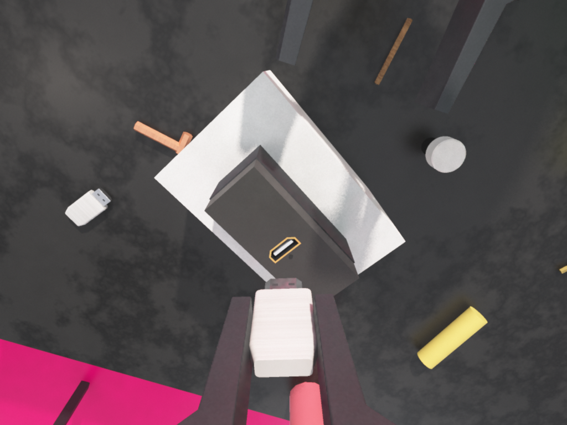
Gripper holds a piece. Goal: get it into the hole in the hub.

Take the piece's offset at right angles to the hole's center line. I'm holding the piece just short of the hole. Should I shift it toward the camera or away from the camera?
I should shift it away from the camera.

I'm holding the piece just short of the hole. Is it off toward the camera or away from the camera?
It's off toward the camera.

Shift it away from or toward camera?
Away

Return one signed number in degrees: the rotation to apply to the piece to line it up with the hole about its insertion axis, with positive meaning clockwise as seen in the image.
-39

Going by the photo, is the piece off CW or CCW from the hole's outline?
It's off 39° CW.
